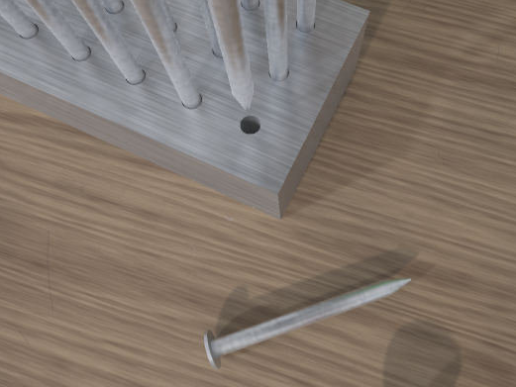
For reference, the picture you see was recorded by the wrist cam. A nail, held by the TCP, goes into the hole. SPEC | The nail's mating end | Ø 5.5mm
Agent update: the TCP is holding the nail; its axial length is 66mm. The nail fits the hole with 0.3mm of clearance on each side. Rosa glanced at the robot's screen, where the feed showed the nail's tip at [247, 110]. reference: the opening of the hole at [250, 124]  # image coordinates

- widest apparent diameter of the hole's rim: 21 px
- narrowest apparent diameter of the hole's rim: 19 px
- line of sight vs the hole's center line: 32 deg
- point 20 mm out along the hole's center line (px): [240, 78]
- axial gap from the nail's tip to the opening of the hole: 7 mm
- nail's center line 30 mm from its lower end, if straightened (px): [226, 15]
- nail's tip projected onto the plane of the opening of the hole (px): [250, 124]
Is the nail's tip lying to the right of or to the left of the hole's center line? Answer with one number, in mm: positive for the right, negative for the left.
0
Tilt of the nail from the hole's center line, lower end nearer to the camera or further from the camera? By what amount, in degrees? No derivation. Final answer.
0 deg
